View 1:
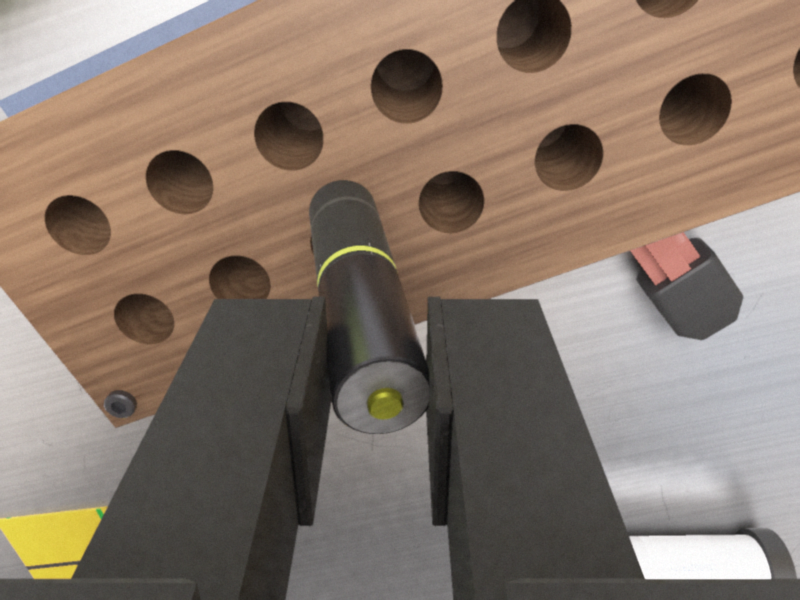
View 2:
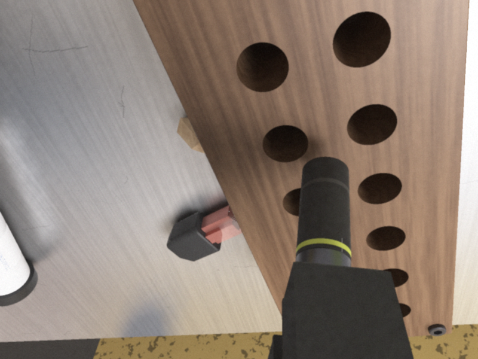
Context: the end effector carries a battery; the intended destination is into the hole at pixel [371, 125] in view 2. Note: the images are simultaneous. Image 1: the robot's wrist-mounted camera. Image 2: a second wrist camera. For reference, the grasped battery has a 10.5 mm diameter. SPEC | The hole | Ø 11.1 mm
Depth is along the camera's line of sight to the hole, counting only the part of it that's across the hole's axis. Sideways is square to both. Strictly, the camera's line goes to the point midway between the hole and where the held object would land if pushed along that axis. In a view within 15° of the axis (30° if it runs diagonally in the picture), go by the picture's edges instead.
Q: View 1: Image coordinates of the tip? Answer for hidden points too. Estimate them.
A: (342, 210)
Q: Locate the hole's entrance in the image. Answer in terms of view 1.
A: (288, 136)
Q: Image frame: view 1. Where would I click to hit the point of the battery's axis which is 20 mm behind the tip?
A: (357, 276)
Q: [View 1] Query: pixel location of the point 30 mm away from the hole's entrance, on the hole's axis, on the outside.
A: (251, 204)
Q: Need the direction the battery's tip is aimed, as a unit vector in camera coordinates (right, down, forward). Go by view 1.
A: [-0.17, -0.56, 0.81]
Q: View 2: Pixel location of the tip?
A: (325, 171)
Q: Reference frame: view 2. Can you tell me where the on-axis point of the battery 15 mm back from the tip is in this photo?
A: (323, 225)
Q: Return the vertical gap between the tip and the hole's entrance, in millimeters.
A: 7.5 mm
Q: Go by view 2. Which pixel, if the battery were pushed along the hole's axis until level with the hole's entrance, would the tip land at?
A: (322, 151)
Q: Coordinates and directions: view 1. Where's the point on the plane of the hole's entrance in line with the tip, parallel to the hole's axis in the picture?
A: (345, 193)
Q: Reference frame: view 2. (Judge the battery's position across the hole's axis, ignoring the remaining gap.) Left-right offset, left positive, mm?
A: 12.3 mm
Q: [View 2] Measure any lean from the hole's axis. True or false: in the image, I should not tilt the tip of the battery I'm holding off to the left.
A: False
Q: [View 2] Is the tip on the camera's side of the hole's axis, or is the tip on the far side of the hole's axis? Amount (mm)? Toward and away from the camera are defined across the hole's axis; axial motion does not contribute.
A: far side, 3.9 mm
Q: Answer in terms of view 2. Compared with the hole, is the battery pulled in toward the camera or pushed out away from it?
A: Pushed out
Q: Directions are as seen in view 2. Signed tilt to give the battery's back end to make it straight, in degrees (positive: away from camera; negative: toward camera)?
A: -7°
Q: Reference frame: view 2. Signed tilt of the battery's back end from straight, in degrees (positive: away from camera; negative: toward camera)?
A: +7°
